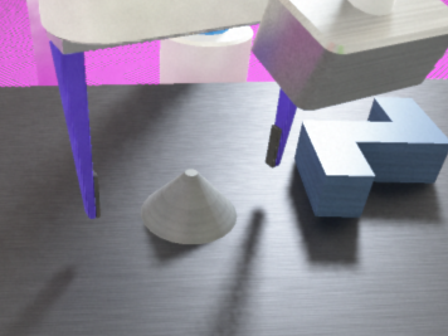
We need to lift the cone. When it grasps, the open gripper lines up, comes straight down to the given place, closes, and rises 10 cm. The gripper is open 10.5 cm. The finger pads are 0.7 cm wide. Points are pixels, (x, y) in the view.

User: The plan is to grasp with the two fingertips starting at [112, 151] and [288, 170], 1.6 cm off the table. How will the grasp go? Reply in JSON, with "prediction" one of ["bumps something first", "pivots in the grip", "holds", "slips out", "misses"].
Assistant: {"prediction": "misses"}
